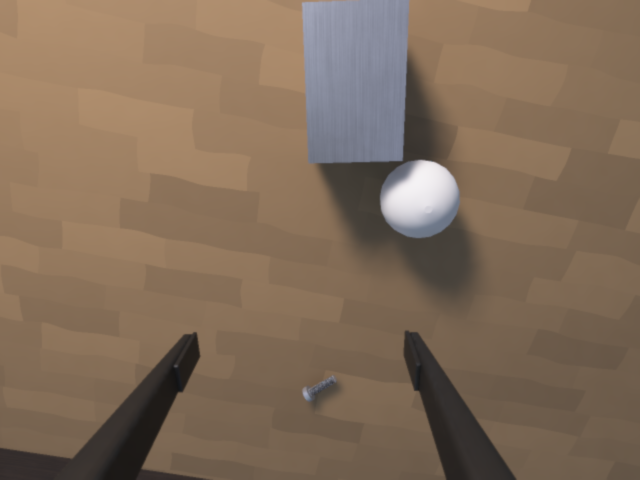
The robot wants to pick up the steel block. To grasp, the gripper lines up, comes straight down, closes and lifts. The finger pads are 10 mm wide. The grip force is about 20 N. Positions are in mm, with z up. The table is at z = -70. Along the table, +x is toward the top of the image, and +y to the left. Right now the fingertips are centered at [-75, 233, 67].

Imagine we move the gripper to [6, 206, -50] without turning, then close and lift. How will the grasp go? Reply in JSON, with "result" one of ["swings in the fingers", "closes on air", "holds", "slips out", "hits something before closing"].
{"result": "holds"}

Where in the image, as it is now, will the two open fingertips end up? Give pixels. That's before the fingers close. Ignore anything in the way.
[297, 99] and [424, 96]

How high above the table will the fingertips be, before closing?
20 mm

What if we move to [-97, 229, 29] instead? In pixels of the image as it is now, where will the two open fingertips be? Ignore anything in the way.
[239, 336] and [394, 335]

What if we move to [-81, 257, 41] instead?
[162, 320] and [333, 318]
